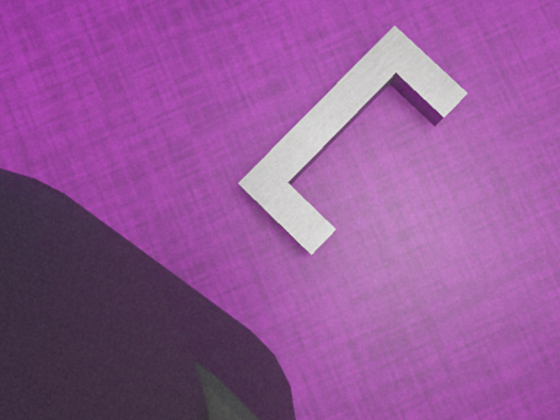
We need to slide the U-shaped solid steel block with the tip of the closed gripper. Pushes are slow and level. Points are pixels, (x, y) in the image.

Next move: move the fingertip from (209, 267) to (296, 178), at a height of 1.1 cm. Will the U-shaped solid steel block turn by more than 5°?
No
